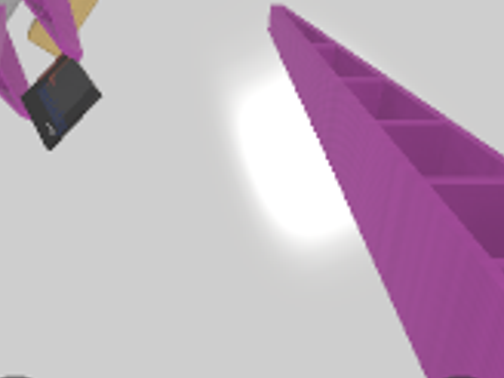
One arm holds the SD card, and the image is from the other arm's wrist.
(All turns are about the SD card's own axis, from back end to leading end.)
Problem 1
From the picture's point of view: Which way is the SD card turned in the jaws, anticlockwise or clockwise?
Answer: clockwise

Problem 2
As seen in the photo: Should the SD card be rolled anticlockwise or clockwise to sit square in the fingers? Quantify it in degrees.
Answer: anticlockwise, 10°
